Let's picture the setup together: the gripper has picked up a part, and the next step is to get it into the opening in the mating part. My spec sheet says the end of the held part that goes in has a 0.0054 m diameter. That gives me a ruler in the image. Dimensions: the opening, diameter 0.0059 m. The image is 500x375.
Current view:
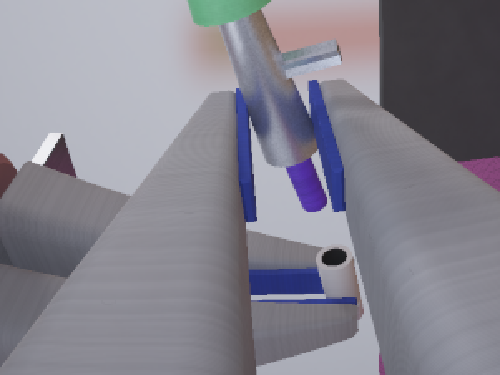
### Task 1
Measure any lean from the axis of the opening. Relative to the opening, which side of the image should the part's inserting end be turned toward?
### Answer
Left
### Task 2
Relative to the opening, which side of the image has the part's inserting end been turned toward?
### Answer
Right
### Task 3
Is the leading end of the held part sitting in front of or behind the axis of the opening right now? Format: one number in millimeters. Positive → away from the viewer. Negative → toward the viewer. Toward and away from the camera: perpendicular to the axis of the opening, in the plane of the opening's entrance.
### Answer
-7
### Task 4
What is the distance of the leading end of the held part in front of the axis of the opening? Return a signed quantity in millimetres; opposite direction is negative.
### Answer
+7
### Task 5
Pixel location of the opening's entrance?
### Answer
(334, 257)
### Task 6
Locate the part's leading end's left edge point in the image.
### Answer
(302, 207)
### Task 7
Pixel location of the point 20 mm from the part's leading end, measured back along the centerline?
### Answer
(284, 128)
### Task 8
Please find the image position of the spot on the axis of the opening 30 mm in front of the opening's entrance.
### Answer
(312, 163)
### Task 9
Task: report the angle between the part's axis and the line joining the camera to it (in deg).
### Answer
50
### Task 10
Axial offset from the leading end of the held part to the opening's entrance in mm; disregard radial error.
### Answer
25 mm
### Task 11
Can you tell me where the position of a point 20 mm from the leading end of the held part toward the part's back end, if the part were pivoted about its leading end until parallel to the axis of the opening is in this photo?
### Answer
(296, 126)
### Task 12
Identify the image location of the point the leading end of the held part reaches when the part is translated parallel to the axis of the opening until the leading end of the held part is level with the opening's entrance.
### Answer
(333, 280)
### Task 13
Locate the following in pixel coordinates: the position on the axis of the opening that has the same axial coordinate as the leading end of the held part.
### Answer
(316, 180)
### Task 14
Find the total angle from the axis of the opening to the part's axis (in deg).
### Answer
7
